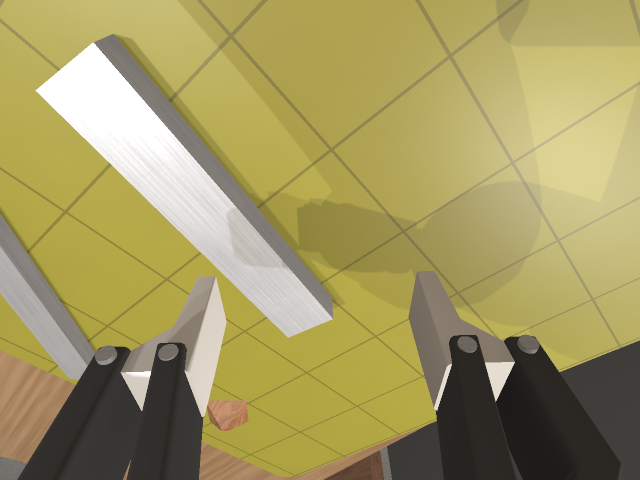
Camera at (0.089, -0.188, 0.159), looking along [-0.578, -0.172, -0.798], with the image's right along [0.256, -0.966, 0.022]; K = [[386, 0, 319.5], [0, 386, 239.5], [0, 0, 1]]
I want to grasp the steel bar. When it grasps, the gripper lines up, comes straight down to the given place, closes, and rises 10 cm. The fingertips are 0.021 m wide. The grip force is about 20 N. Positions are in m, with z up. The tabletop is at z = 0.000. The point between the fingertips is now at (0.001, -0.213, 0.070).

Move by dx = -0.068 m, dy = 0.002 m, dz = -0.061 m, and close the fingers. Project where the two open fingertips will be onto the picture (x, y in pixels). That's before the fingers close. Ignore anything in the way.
(224, 303) and (336, 300)

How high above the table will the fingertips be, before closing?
0.009 m

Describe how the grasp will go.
It swings in the fingers, since they grip too far from its center of mass.
